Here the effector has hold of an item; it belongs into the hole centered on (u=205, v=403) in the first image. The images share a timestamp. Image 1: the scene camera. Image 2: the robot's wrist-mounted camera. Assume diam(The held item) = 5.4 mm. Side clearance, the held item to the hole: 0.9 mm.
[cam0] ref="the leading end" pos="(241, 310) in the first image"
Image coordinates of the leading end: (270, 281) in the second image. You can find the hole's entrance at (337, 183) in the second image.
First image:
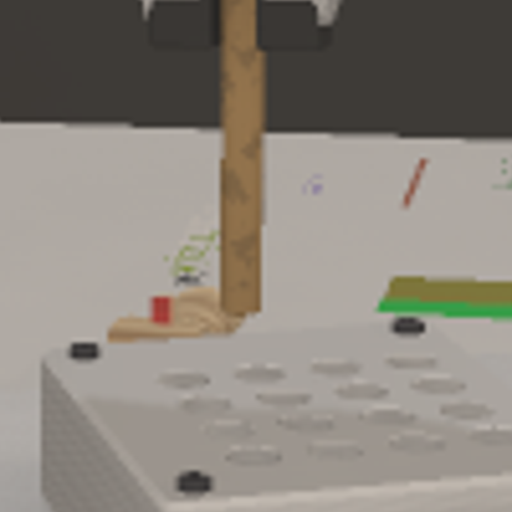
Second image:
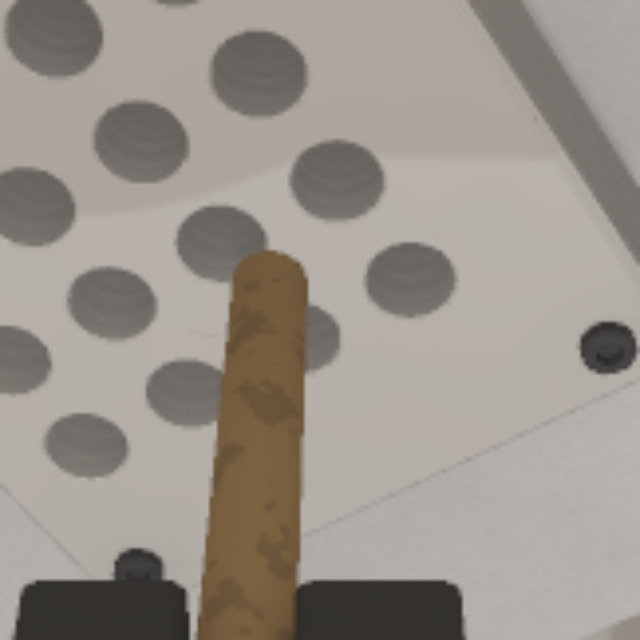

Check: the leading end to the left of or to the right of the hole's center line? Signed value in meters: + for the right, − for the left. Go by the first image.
0.004

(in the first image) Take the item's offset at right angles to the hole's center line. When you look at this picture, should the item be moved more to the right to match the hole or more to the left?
left

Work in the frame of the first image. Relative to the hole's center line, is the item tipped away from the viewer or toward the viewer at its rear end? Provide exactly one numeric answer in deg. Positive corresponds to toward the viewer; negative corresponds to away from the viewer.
2

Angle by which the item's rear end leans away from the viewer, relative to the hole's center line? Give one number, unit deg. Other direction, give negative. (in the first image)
-2

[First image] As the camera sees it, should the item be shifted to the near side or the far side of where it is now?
the far side

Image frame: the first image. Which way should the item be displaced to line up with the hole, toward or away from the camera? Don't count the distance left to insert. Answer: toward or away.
away
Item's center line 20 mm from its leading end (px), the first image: (242, 163)
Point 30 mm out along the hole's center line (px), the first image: (210, 186)
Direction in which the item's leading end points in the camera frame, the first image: [0.05, 0.91, 0.42]
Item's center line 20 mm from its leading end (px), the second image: (258, 458)
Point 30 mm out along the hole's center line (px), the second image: (331, 433)
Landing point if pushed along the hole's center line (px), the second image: (278, 181)
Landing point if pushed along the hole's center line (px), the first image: (238, 407)
